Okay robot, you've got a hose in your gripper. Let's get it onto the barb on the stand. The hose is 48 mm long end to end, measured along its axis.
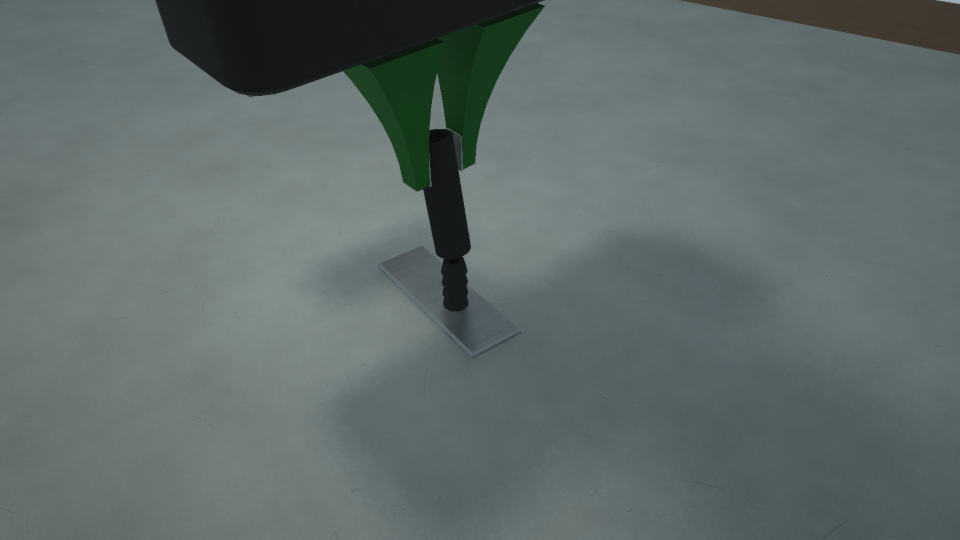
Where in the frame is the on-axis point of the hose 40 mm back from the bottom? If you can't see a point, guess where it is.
(436, 158)
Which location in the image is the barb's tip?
(453, 260)
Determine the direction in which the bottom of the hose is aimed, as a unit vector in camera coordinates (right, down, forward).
[0.14, 0.83, 0.55]
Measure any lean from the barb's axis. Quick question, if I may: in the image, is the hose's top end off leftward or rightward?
It is off 6.4° leftward.
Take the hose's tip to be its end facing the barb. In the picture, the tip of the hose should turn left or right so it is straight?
left
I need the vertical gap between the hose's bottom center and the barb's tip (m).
0.0052 m
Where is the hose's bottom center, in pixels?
(453, 249)
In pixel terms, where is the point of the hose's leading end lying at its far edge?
(453, 240)
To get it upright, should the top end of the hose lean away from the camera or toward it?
toward
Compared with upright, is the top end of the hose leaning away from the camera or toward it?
away
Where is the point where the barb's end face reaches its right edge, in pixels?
(464, 259)
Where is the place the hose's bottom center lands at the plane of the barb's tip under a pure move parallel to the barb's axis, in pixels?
(453, 260)
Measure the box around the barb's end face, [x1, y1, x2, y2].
[443, 254, 464, 266]
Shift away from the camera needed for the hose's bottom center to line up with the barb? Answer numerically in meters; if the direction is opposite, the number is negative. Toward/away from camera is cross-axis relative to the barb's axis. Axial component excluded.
0.0001
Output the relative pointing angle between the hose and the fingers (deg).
10.5 degrees
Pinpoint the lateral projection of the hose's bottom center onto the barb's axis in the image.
(453, 249)
